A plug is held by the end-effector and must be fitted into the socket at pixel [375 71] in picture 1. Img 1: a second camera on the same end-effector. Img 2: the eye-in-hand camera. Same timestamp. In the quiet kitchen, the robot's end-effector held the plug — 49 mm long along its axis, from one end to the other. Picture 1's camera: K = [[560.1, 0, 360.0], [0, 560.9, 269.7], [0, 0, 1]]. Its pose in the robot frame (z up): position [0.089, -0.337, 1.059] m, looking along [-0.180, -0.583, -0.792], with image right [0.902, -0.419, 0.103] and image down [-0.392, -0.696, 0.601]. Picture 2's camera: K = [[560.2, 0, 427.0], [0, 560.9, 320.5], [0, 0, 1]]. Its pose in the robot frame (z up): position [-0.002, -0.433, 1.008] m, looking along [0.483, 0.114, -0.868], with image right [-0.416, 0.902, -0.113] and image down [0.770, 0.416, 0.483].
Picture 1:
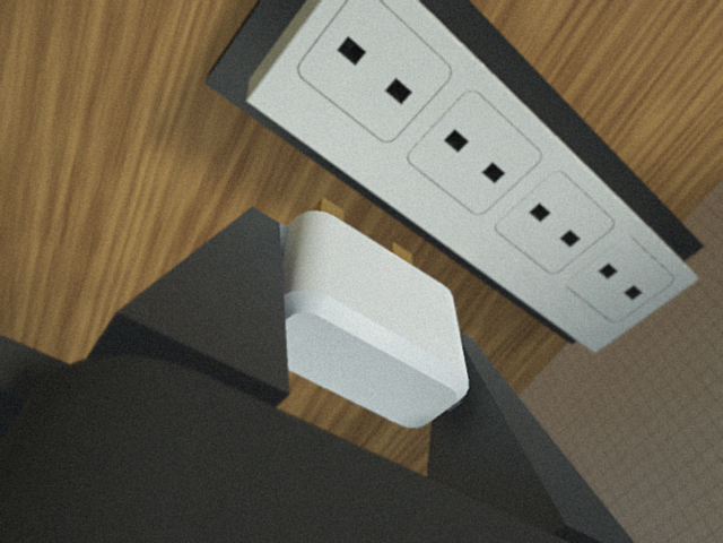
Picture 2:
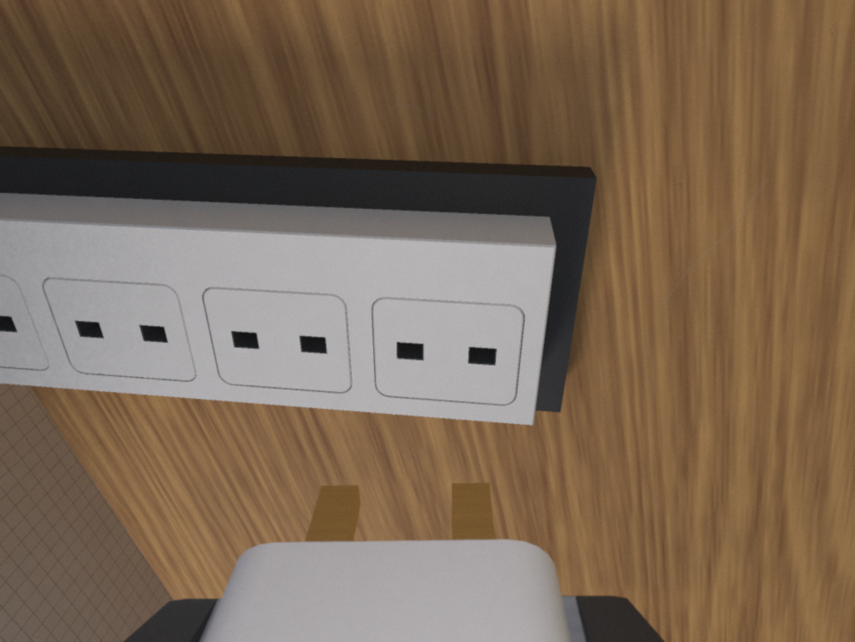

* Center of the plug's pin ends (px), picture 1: x=363, y=230
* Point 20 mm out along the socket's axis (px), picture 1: x=383, y=91
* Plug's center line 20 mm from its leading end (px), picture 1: x=363, y=279
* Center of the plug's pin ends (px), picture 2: x=405, y=491
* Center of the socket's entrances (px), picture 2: x=446, y=353
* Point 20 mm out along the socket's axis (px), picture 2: x=439, y=392
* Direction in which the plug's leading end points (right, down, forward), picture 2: [0.03, -0.42, 0.91]
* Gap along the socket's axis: 75.5 mm
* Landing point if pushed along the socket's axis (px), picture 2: x=444, y=294
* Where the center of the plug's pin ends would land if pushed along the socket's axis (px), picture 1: x=341, y=116
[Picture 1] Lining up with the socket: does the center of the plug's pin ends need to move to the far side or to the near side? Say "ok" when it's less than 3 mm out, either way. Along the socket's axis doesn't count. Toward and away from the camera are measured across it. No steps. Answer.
Near side
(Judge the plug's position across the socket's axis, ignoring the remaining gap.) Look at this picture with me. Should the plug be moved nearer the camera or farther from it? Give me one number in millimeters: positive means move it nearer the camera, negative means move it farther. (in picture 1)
+11.9 mm
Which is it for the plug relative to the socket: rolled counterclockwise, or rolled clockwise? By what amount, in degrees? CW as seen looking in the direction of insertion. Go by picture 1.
4 degrees counterclockwise
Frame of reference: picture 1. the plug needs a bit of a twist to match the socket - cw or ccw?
cw
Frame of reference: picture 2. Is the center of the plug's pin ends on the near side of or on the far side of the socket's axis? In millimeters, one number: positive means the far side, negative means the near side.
-19.7
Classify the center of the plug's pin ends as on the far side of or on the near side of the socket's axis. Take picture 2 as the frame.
Near side
